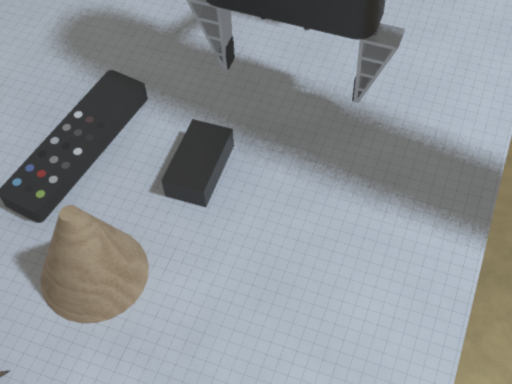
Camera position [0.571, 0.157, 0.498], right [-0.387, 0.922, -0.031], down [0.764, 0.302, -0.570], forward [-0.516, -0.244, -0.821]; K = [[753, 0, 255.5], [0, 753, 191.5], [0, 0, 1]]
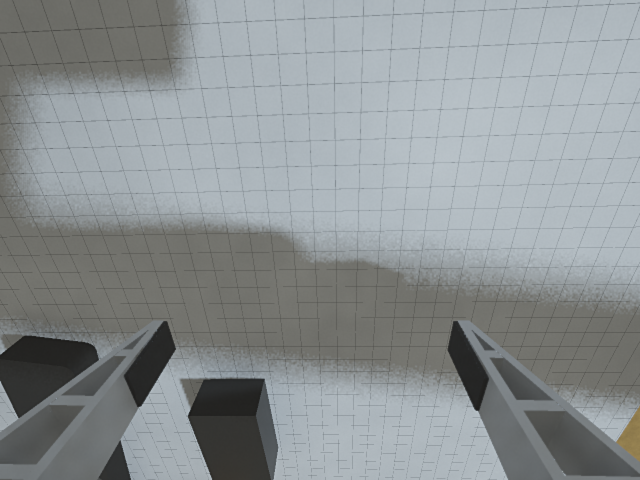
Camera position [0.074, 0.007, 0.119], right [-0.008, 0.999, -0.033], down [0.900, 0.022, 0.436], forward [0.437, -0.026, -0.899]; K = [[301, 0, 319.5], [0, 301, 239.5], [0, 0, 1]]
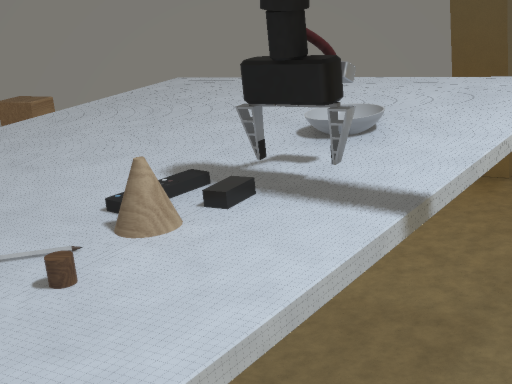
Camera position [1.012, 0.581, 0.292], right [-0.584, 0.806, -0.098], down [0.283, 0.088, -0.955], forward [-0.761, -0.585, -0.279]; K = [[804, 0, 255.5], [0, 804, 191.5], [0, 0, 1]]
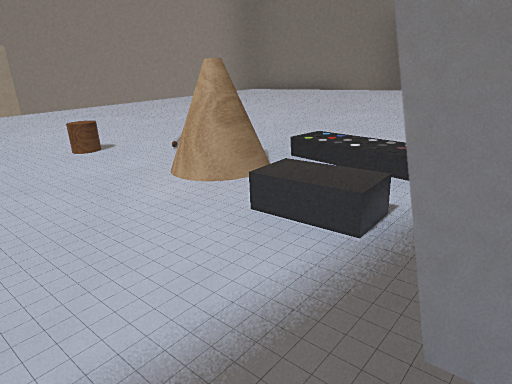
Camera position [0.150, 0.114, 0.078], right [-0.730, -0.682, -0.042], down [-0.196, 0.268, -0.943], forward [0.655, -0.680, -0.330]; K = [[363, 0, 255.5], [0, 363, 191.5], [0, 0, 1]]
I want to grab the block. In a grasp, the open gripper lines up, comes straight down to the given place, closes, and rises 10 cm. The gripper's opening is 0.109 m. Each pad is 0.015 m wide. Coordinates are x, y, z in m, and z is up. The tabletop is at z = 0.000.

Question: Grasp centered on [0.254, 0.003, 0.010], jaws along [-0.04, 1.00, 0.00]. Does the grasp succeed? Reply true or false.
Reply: false
